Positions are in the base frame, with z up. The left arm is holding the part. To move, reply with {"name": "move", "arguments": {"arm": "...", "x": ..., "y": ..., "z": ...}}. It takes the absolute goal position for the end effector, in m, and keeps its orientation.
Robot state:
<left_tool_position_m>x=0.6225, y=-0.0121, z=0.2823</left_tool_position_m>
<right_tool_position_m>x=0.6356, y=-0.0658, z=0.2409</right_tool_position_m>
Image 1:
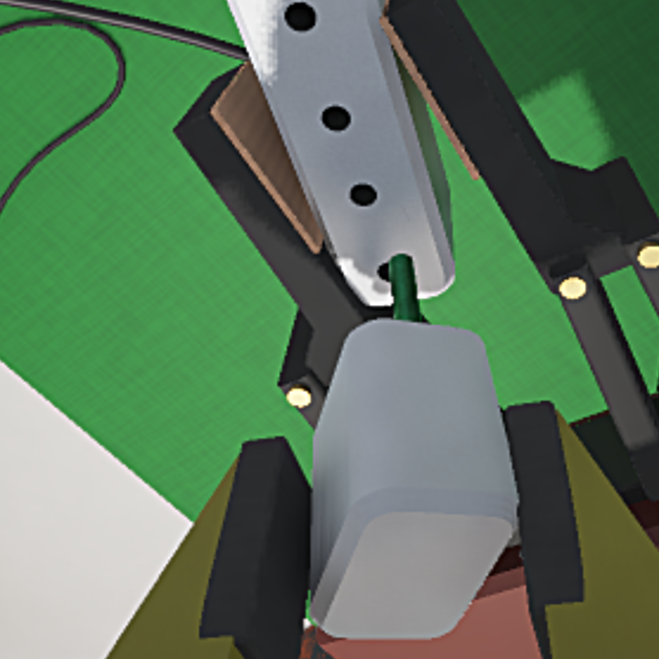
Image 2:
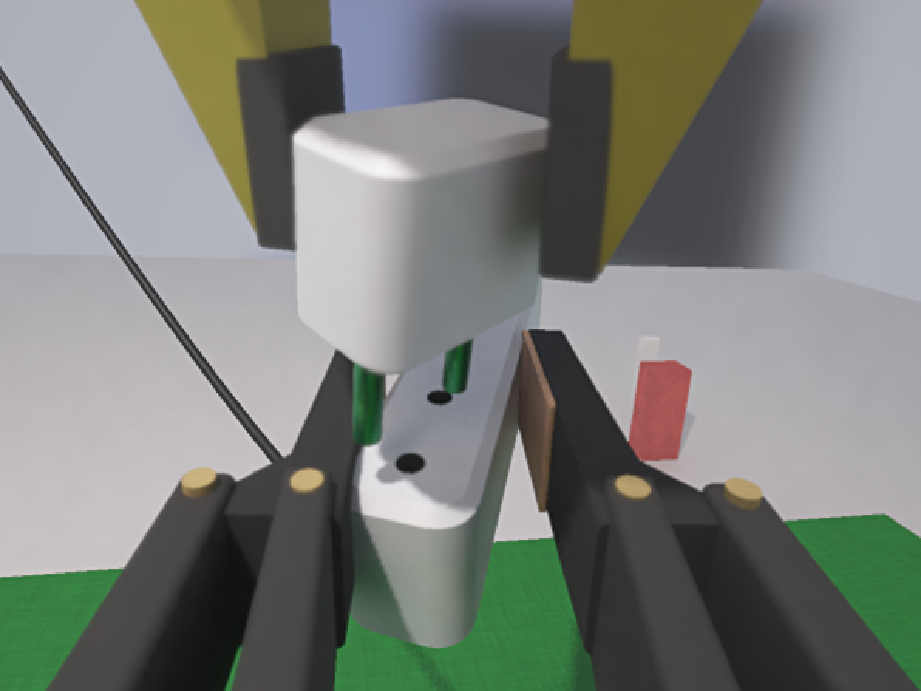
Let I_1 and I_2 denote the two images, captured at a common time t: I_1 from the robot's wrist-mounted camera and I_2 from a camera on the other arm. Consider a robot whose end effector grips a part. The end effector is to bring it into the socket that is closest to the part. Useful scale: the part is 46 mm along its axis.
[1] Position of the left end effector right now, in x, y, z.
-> x=0.6225, y=-0.0121, z=0.2823
